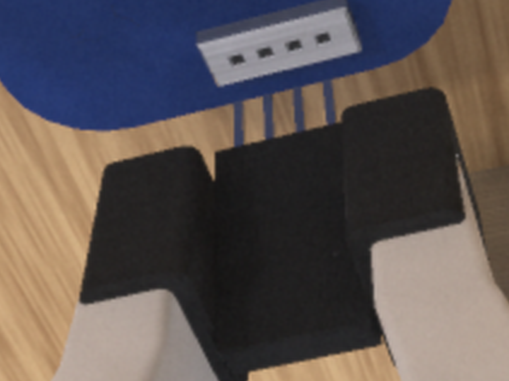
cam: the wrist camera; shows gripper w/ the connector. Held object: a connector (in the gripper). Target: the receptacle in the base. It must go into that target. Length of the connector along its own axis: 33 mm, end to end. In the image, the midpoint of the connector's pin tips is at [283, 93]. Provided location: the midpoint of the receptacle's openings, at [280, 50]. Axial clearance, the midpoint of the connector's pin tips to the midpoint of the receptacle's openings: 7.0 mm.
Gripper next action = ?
It's lined up and straight, so guide it straight in.

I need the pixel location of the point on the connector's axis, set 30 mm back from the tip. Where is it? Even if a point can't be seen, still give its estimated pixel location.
[298, 322]

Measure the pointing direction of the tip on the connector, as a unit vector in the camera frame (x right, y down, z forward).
[-0.05, -0.73, 0.69]

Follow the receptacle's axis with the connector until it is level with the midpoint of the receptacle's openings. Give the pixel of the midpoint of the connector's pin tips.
[280, 49]

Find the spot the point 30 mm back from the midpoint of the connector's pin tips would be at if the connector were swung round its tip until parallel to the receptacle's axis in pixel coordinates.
[298, 322]
